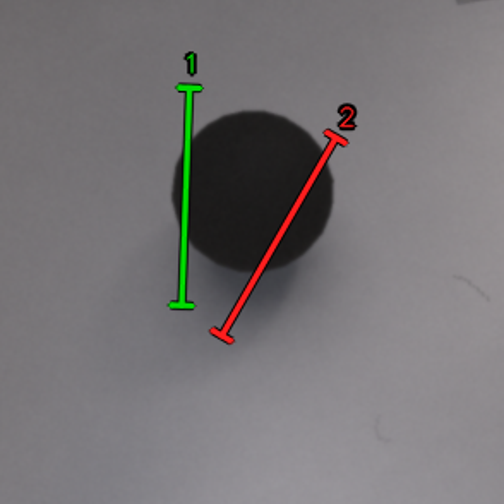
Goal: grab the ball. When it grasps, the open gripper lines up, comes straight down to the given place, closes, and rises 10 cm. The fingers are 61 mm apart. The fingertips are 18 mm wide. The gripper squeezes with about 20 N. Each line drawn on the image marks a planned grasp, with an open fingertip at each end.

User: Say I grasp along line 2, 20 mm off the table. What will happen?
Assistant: It's held firmly, and lifts cleanly.
